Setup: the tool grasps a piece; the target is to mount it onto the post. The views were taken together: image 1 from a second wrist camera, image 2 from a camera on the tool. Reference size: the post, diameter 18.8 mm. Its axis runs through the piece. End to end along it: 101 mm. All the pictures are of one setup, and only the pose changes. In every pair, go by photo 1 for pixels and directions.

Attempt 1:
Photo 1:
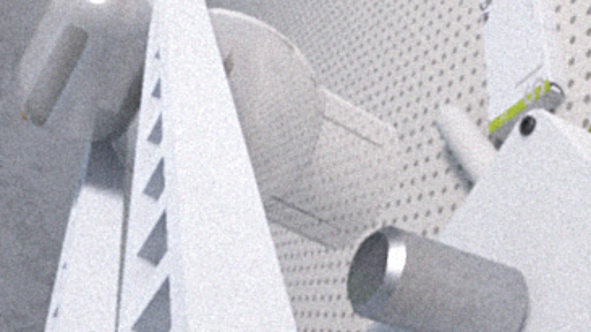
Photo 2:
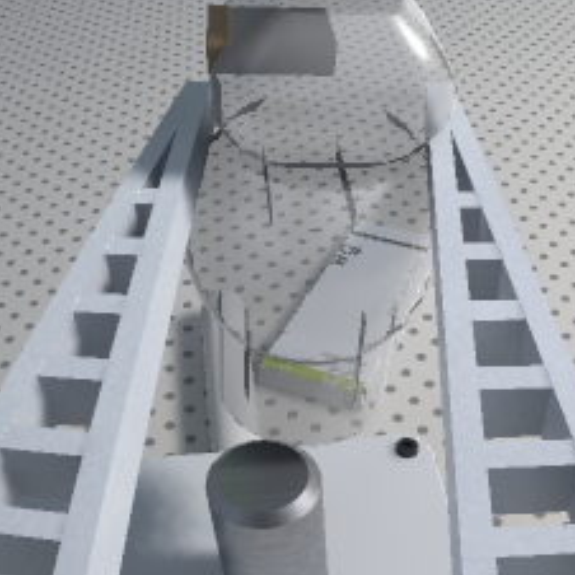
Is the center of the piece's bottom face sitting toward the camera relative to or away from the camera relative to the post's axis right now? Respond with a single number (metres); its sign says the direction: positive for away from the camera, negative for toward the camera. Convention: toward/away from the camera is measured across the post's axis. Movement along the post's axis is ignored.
+0.0097
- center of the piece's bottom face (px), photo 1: (356, 185)

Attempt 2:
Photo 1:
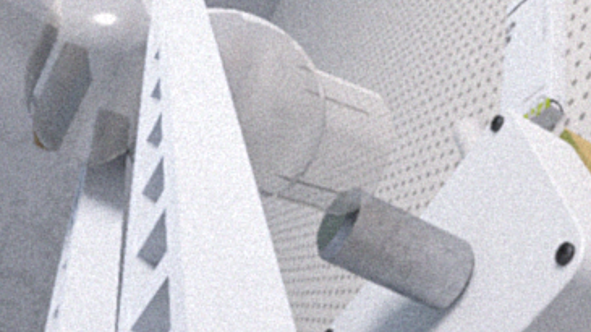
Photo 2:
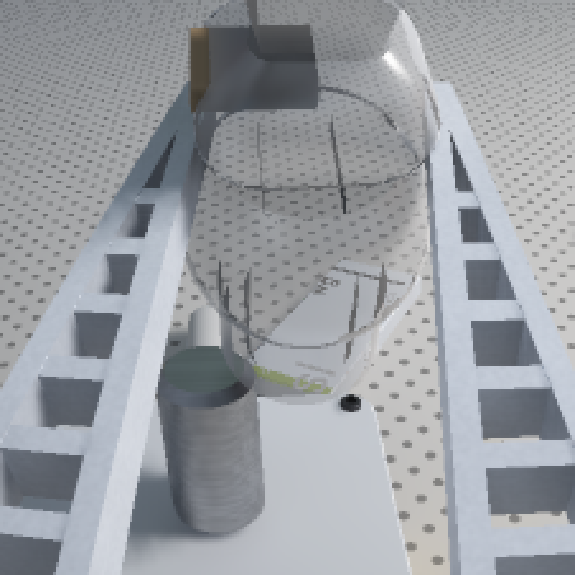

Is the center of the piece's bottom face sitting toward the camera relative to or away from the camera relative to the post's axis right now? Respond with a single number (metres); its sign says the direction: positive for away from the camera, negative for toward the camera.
-0.0085
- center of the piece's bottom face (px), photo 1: (350, 152)

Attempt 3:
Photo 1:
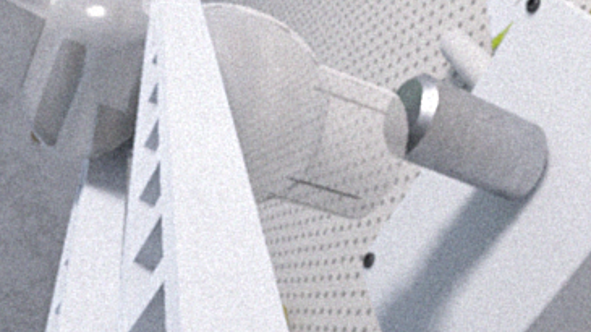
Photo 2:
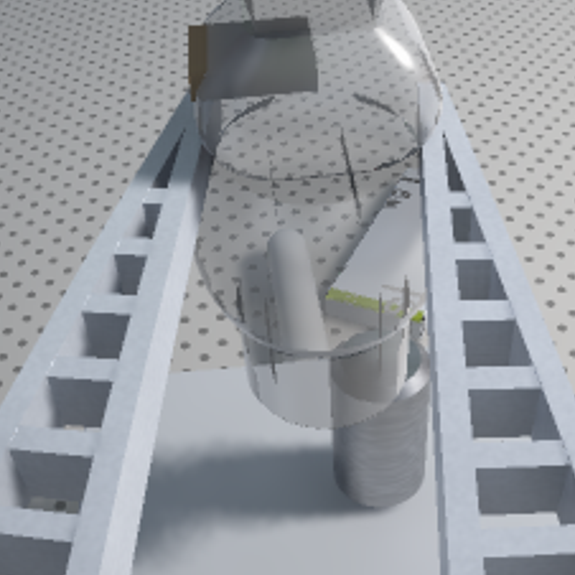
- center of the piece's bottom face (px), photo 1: (367, 154)
